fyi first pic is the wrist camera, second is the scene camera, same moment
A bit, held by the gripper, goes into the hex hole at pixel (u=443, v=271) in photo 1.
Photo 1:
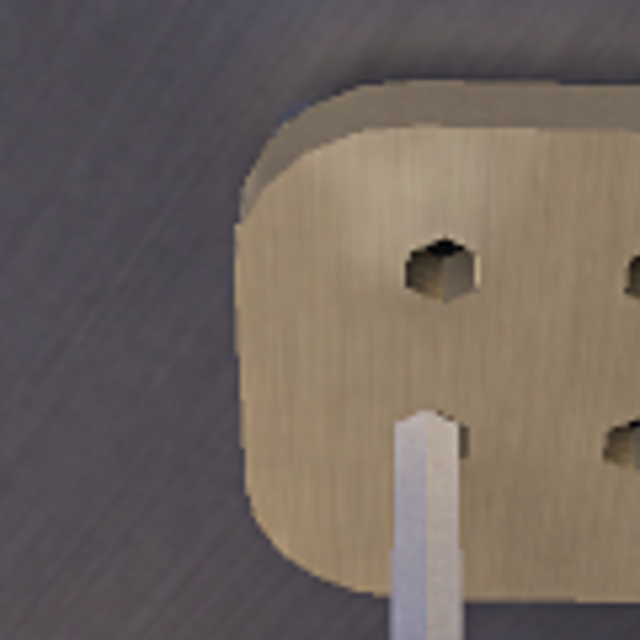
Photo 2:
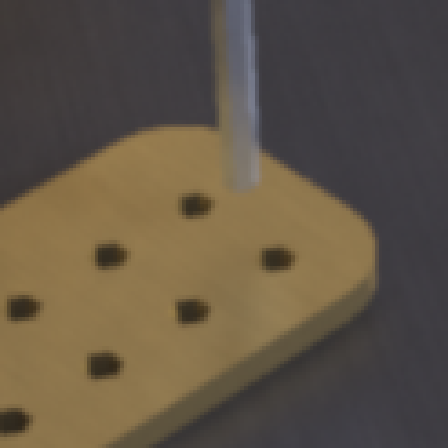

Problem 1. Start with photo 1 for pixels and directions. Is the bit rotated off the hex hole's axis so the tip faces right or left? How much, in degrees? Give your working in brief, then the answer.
Tip at (426,433)
10 mm back along its center line: (426,535)
If it were straight, that would be at (425,532)
The difference has a component of 0.8 px right
At about 14.0 px/mm, that's 0.8 / 14.0 = 0.1 mm
Its rear end leans asin(0.1 / 10) = 1° that way, so its tip points left
Final answer: 1 degree left
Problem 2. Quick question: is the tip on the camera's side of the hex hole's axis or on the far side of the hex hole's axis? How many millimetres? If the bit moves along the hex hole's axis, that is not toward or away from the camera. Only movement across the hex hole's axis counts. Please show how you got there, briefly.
Photo 1: tip at (426,433), hex hole at (443,271)
Photo 2: tip at (241,183), hex hole at (275,259)
Let g be the gap along the axis, d the offset away from photo 1's camera, and s the offset to the right in photo 1
s ≈ -1.1 mm
In photo 1 it looks 11.6 mm out along the axis: 0.64 g + 0.77 d = 11.6
In photo 2 it looks -4.7 mm across the axis (right is positive): -0.7 d - 0.72 s = -4.7
Solving: g = 8.7 mm, d = 7.8 mm
Final answer: 7.8 mm to the far side
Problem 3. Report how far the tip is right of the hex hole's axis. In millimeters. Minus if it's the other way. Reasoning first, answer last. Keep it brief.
Tip at (426,433), hex hole at (443,271)
Gap along the axis ≈ 8.6 mm
Pushed straight in, it lands at (427,354)
Its miss has a component of 15.3 px left
Scale that way ≈ 13.36 px/mm
Offset = 15.3 / 13.36 = 1.1 mm
Final answer: -1.1
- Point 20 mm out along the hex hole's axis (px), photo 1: (442,467)
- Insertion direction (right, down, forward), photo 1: [0.01, -0.82, 0.57]
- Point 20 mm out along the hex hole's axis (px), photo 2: (273,147)
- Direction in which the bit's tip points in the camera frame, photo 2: [0.00, 0.84, 0.55]
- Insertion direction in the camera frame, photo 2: [-0.03, 0.83, 0.56]
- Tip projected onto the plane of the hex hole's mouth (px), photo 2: (242,230)
